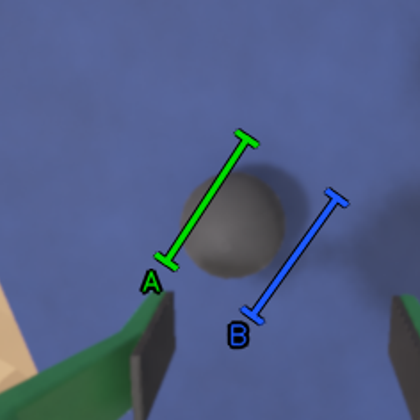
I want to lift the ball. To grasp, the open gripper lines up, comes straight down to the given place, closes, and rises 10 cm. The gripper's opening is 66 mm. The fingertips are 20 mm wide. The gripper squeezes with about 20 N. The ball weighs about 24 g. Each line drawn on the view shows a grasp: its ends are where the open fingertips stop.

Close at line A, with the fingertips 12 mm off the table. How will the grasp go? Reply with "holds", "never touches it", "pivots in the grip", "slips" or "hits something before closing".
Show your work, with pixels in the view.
Open fingertips: (166, 261) and (246, 138)
Way in: clear.
The fingers overlap it by 30 mm from their tips.
Width at the pads: 40 mm
Once gripped, the pads press on it about 20° from head-on.
Weight: about 24 g
Center of mass: (233, 224), 14 mm horizontally from the middle of where it's gripped
The pads can hold that.
Answer: holds
